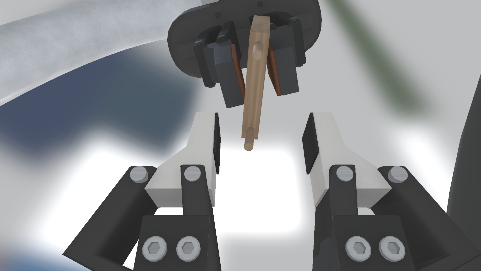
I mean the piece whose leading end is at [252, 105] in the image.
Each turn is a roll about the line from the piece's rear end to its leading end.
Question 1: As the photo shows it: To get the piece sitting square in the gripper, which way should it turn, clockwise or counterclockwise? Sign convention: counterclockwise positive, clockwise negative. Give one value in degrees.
+17
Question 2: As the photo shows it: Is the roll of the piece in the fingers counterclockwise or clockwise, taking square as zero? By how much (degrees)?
clockwise, 17°
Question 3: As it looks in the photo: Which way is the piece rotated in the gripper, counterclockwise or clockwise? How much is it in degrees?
clockwise, 17°
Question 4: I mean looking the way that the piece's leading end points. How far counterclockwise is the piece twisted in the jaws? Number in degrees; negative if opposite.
+17
